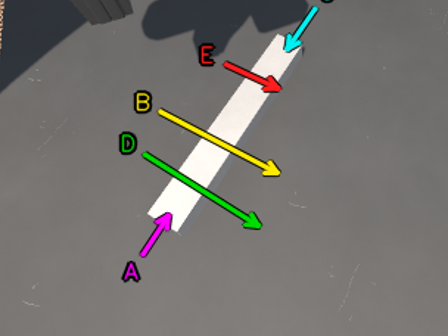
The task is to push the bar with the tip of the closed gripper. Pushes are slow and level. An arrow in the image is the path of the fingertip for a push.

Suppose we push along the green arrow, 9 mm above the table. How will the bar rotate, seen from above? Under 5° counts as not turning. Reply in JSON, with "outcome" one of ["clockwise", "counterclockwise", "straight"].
{"outcome": "counterclockwise"}
